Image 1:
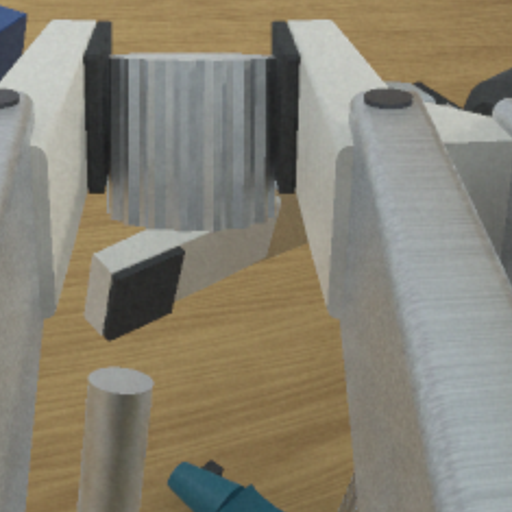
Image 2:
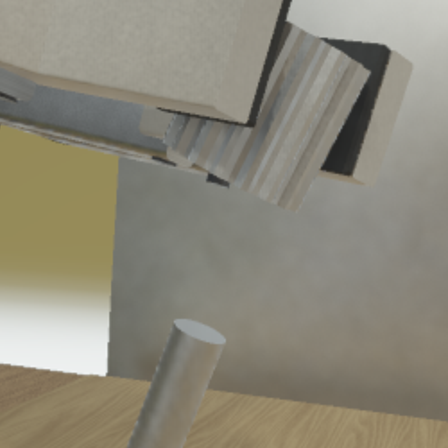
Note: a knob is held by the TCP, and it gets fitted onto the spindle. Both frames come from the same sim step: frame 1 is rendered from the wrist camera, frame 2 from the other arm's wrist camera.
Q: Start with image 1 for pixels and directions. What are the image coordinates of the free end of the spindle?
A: (121, 380)

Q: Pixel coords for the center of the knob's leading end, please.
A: (191, 213)

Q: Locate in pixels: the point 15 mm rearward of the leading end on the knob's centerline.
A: (191, 97)

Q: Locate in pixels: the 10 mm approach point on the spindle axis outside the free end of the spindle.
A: (127, 312)

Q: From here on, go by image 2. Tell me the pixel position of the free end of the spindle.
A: (200, 331)

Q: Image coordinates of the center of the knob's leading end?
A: (230, 176)

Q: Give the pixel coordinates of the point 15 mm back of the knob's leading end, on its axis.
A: (281, 72)

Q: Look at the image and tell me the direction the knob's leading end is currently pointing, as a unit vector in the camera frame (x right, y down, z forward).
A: [-0.44, 0.82, 0.35]

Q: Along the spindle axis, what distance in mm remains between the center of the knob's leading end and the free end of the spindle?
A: 24 mm

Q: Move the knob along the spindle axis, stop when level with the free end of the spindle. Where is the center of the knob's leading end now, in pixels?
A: (172, 331)

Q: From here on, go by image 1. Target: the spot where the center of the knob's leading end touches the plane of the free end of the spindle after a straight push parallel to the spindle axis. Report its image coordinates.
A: (171, 384)

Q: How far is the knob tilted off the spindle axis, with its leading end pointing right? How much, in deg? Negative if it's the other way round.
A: 6

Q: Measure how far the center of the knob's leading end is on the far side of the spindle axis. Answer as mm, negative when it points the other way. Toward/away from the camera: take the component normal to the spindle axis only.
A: 1

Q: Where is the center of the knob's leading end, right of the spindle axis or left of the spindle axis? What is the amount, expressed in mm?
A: 7 mm right

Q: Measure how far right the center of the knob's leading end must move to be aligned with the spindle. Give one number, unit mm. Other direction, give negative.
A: -7

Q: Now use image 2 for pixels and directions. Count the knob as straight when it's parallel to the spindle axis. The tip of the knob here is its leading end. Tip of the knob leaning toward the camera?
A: Yes

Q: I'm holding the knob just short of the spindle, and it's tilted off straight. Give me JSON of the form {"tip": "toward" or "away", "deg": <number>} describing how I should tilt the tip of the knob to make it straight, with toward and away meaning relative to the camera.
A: {"tip": "away", "deg": 3}
